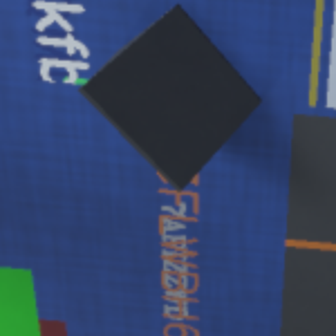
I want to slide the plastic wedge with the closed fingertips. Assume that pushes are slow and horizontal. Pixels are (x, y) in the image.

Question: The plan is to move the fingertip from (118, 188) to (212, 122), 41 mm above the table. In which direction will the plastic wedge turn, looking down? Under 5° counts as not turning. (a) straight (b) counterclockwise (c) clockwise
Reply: b
